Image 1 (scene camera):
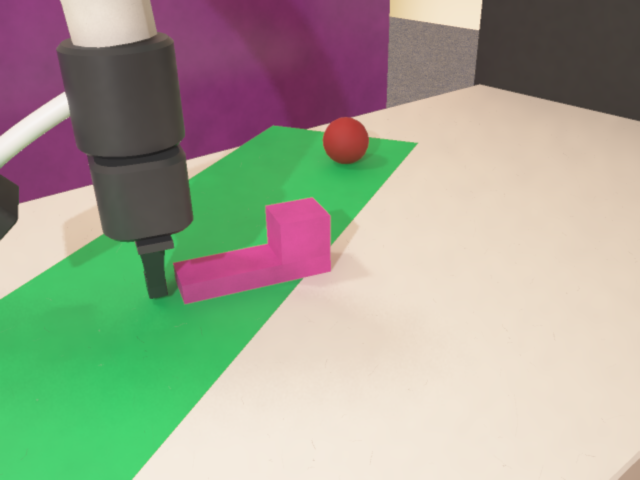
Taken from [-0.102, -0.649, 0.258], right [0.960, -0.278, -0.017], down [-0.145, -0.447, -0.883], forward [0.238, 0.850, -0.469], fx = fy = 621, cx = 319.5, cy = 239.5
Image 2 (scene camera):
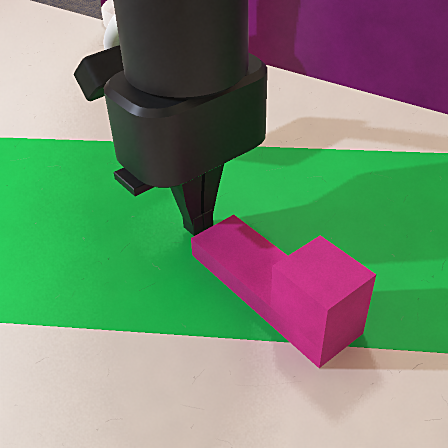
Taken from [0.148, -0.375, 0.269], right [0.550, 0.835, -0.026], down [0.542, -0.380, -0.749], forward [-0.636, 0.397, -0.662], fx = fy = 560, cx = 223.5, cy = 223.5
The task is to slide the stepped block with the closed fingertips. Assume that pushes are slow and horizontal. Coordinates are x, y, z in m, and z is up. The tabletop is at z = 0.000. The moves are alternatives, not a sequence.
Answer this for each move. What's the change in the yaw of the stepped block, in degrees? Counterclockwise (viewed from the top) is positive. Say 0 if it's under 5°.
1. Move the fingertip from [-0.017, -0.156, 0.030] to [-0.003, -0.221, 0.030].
-24
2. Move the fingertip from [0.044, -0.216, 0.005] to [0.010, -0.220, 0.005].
0
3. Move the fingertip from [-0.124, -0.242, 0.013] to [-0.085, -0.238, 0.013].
0
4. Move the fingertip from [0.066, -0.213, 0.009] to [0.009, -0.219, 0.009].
0
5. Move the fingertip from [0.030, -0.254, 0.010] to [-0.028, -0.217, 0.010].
25
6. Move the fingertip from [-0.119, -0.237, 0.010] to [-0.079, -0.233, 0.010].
0
